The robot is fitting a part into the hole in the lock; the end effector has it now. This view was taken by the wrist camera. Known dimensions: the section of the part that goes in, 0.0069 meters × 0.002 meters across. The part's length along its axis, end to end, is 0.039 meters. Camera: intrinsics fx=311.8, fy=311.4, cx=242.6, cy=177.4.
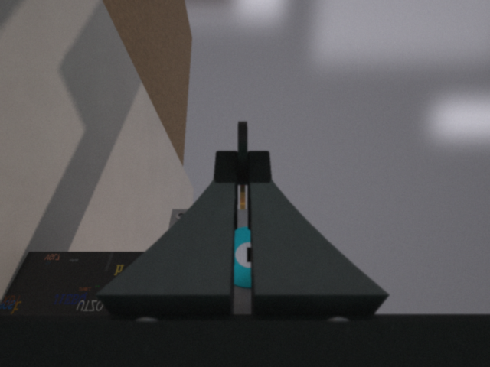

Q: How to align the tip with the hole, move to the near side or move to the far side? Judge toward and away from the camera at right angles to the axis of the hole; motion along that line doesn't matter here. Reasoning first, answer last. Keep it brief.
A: Tip at (242, 207), hole at (249, 254)
Gap along the axis ≈ 28.3 mm
Pushed straight in, it lands at (242, 245)
Its miss has a component of 8.5 px to the far side
Scale that way ≈ 1.92 px/mm
Offset = 8.5 / 1.92 = 4.4 mm
Answer: near side
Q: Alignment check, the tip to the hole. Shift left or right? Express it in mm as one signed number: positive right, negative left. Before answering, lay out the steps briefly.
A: Tip at (242, 207), hole at (249, 254)
Gap along the axis ≈ 28.3 mm
Pushed straight in, it lands at (242, 245)
Its miss has a component of 7.0 px left
Scale that way ≈ 2.18 px/mm
Offset = 7.0 / 2.18 = 3.2 mm
Answer: 3.2
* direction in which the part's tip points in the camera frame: [0.00, 0.69, 0.72]
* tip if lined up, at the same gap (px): (250, 217)
